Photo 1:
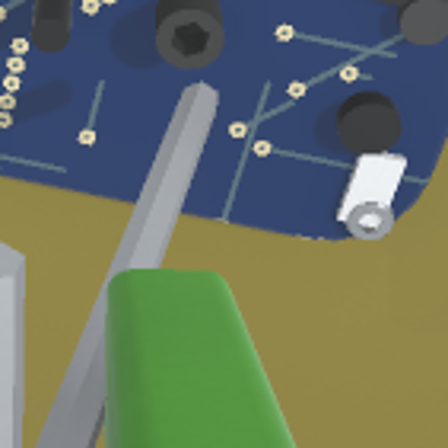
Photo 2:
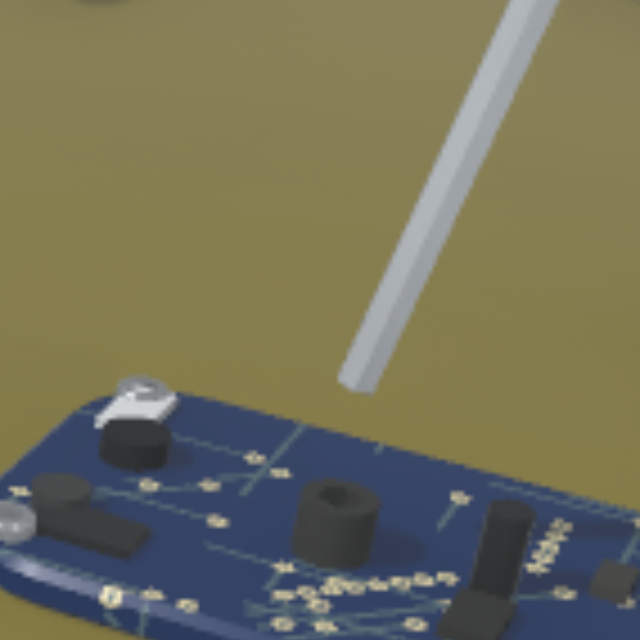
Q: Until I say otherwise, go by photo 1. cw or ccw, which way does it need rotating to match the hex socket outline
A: cw
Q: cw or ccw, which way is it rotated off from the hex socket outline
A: ccw
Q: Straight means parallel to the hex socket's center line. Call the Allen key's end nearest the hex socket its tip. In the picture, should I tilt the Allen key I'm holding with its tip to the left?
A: Yes
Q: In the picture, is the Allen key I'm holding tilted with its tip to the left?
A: No
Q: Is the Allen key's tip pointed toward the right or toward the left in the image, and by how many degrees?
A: Toward the right, 12°
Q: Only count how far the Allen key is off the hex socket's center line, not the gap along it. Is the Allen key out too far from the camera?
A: Yes
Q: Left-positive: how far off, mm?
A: -0.6 mm
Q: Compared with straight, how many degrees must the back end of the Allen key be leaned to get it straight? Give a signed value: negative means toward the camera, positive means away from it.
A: +6°
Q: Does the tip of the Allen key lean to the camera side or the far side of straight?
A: It leans to the far side, by 6°.
